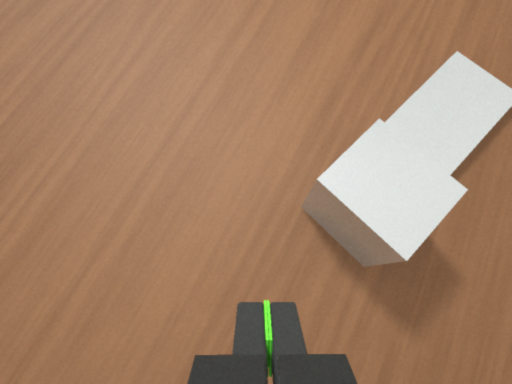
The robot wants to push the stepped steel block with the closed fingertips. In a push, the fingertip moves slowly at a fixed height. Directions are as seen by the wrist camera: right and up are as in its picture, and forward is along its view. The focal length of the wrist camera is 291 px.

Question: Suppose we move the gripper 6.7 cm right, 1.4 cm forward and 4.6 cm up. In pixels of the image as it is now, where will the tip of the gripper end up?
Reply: (411, 202)

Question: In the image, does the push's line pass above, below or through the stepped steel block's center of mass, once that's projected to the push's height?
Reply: Below it

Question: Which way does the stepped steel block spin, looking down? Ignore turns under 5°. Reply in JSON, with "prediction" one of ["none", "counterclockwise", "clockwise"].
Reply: {"prediction": "counterclockwise"}

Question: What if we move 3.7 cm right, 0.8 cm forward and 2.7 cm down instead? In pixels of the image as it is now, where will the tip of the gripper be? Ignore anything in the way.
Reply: (350, 368)

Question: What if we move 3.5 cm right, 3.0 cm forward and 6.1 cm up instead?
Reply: (332, 173)

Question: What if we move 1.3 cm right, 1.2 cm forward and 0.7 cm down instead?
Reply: (294, 319)
